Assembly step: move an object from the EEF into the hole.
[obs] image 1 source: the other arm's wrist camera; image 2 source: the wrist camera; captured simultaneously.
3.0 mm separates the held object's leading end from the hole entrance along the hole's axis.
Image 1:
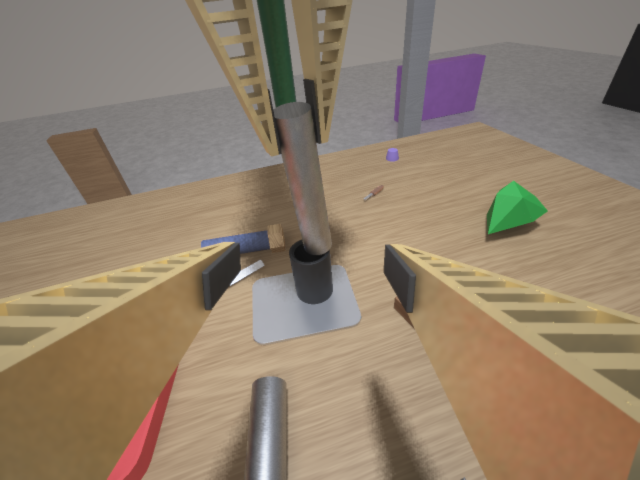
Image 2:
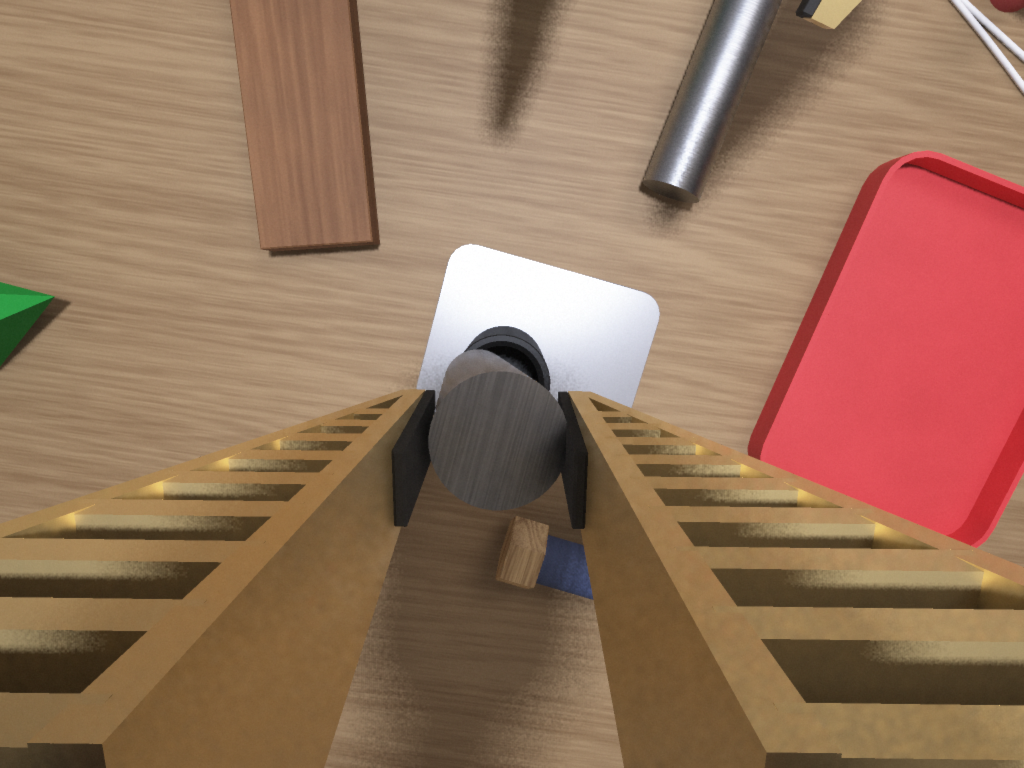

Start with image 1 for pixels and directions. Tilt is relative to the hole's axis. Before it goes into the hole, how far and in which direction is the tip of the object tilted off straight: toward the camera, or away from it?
5° away from the camera
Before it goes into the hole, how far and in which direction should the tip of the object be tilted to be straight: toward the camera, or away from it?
5° toward the camera
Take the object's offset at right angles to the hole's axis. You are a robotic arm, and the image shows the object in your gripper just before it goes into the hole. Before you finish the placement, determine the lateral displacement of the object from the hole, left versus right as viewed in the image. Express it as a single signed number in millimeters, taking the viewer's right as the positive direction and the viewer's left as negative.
+8.3 mm
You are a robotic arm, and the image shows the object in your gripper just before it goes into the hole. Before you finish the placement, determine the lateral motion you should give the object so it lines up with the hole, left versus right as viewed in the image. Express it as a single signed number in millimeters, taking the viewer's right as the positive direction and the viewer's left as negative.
-8.3 mm
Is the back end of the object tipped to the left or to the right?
left
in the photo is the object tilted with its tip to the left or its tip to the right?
right
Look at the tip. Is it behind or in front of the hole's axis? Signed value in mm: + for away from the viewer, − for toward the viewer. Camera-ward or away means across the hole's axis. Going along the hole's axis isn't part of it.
+2.5
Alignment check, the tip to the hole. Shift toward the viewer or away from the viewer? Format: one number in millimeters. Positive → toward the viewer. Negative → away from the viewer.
+2.5
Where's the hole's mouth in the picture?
[309, 250]
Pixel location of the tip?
[317, 244]
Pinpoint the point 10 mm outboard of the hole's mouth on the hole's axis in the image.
[308, 241]
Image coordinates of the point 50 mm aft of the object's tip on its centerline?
[308, 199]
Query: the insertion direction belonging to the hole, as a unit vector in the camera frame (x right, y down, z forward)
[0.08, 0.78, 0.63]
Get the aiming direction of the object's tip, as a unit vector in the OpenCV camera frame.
[0.13, 0.71, 0.70]
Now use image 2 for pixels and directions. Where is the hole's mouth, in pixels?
[501, 383]
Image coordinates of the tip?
[477, 383]
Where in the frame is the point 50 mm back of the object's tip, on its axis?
[483, 398]
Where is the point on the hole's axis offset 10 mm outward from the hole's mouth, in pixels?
[500, 387]
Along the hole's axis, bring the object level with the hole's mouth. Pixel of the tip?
[478, 382]
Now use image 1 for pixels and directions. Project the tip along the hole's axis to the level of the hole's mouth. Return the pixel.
[318, 247]
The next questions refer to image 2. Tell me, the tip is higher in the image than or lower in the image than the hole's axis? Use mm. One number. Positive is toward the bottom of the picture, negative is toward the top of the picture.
-0.5
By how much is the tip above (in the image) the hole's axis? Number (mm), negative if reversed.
+0.5
